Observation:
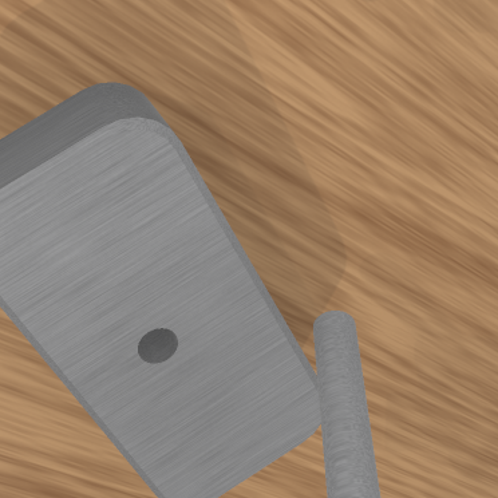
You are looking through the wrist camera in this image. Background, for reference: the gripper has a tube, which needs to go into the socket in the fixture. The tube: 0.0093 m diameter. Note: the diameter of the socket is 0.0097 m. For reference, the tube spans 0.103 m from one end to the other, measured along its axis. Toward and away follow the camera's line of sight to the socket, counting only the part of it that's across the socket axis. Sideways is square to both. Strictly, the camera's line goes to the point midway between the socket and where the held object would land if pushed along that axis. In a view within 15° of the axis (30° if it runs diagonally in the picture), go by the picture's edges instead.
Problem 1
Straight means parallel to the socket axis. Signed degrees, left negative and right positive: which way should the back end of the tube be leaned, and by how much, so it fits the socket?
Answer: +21°
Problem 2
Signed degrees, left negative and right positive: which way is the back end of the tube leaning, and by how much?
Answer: -21°
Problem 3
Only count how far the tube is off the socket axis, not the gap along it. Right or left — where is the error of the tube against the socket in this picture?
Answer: Right
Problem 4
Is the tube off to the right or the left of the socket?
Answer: It's off to the right.
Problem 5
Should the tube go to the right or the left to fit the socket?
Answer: It should go to the left.
